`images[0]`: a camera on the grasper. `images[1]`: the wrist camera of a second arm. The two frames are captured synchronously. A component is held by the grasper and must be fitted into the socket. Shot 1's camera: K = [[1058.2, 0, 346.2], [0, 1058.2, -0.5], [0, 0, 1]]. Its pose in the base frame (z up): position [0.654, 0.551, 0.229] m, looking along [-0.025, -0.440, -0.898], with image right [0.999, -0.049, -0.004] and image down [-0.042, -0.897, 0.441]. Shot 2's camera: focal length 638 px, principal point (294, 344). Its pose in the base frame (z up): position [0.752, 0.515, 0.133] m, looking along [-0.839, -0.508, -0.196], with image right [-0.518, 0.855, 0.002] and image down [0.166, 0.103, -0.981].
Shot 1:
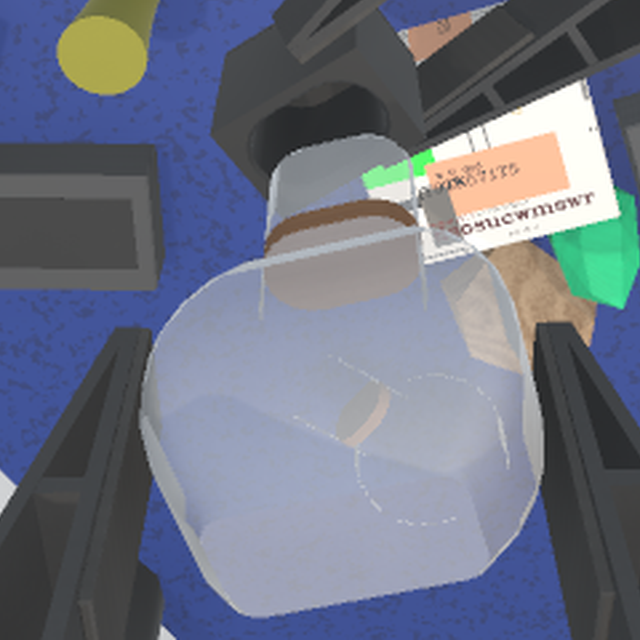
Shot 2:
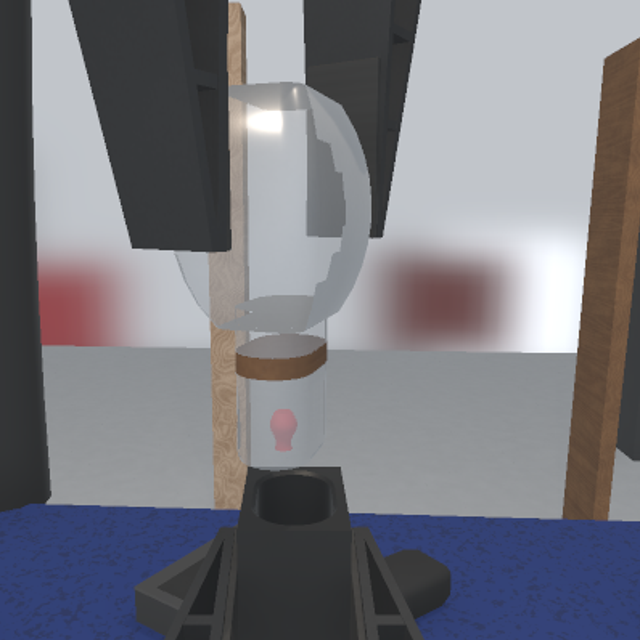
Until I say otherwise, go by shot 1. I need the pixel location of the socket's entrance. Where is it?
(318, 137)
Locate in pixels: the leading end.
(342, 176)
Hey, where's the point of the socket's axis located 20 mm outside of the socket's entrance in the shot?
(316, 207)
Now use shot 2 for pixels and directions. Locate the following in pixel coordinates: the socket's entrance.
(294, 495)
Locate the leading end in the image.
(283, 448)
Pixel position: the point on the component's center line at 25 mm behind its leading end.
(282, 328)
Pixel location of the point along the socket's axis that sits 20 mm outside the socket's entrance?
(294, 405)
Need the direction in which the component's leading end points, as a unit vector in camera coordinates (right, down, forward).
[0.00, 0.98, 0.21]
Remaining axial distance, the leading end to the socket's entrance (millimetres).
12 mm
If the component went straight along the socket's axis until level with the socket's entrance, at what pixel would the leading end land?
(283, 502)
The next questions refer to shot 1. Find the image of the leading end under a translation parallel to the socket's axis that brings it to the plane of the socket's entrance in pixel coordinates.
(341, 137)
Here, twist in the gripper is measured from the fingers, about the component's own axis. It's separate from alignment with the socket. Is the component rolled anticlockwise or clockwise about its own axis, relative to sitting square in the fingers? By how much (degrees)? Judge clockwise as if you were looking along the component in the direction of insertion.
15° anticlockwise
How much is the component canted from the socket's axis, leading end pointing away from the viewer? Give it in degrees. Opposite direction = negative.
0
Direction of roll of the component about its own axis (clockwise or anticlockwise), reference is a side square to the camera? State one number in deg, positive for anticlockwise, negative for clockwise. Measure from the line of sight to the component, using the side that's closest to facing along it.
15
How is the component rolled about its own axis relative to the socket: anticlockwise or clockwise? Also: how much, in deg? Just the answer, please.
19° clockwise
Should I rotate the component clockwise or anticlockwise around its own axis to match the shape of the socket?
Anticlockwise
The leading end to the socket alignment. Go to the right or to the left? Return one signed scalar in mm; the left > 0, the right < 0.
4
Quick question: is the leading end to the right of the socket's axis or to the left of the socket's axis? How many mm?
4 mm right
